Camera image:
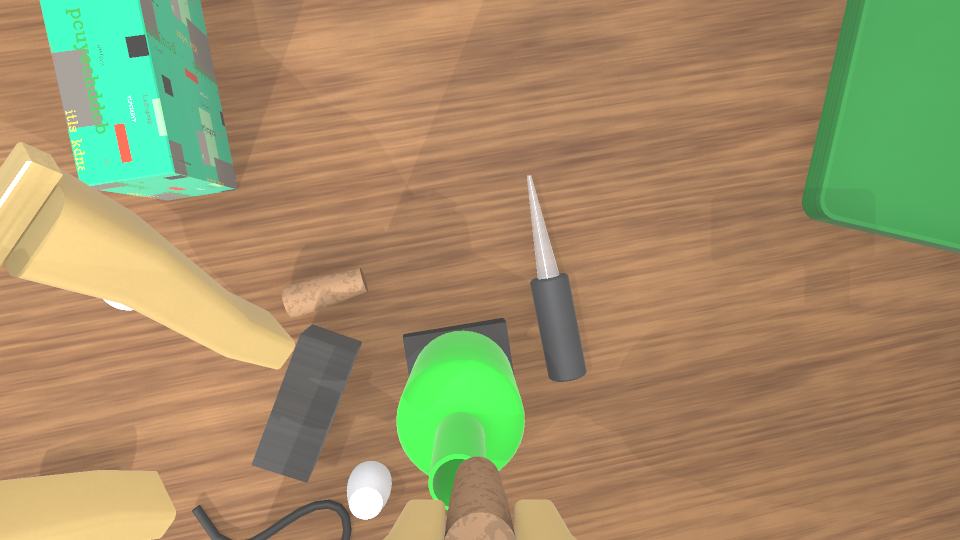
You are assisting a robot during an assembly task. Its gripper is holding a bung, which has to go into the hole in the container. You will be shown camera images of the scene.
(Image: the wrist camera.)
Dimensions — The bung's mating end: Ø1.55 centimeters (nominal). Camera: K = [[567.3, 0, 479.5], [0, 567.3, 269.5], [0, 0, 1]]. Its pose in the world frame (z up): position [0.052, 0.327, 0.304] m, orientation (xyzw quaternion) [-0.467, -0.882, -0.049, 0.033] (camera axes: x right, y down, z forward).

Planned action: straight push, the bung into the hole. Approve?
No. Tilt the bung's tail end 2.6 degrees farther from the camera, pivoting on its tip. Shift the bung 5.7 mm left and 5.6 mm farther from the camera. Then slide it straight in.

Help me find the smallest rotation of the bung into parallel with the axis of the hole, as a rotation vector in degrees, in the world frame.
[-1, 2, 0]

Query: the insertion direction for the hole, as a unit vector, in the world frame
[-0.06, 0.06, -1.00]

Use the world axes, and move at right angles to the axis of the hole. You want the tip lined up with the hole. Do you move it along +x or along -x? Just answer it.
+x

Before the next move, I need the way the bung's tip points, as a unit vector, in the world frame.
[-0.02, 0.09, -1.00]
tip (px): [477, 478]
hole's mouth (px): [458, 483]
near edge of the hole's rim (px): [458, 458]
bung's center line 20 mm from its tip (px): [478, 509]
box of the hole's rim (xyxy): [432, 458, 483, 508]
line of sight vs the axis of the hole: 24.6 degrees
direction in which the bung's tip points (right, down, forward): [-0.02, -0.02, 1.00]

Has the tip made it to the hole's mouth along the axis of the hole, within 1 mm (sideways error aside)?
no
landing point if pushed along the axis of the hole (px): [476, 466]
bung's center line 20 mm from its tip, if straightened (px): [478, 512]
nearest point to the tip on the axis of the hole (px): [457, 497]
